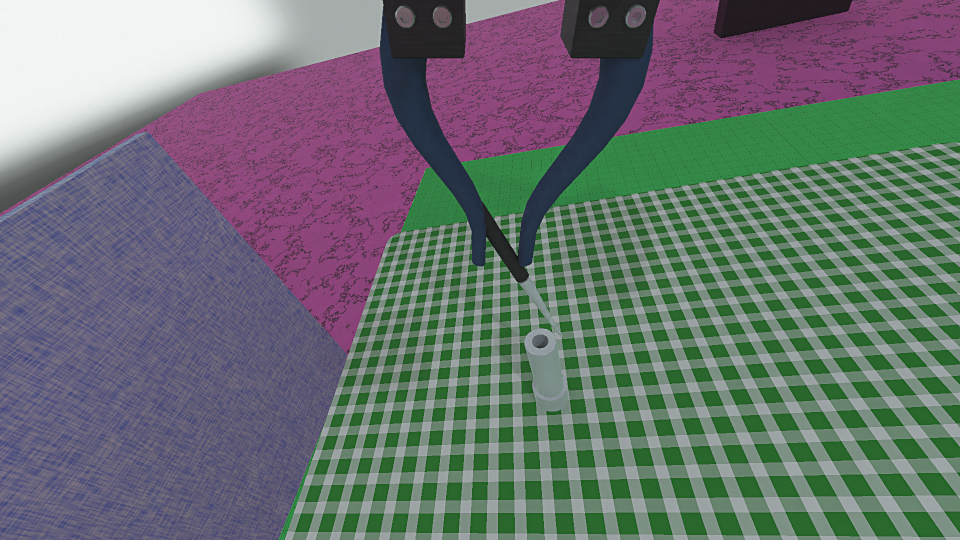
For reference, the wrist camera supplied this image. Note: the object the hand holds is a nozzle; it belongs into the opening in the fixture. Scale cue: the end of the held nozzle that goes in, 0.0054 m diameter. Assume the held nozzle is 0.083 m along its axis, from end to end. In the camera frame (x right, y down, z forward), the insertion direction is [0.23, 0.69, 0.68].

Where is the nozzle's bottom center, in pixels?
(561, 336)
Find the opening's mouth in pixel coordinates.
(540, 341)
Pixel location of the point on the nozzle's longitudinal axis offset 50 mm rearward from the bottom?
(515, 267)
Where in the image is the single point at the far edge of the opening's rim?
(539, 334)
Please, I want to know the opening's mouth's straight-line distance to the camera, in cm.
18.6 cm
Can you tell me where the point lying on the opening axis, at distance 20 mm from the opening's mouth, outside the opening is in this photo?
(534, 316)
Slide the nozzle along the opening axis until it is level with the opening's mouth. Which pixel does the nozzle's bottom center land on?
(561, 338)
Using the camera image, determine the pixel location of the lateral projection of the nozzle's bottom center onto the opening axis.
(539, 339)
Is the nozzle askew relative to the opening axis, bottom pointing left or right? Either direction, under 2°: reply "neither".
right
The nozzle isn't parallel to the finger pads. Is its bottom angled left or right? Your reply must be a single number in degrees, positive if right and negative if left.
30
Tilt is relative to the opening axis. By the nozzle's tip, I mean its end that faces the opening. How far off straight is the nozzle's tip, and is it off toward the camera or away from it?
4°, toward the camera
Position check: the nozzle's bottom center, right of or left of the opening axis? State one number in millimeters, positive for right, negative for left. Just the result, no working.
10.4
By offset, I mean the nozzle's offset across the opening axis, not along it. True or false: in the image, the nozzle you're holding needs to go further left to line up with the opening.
True
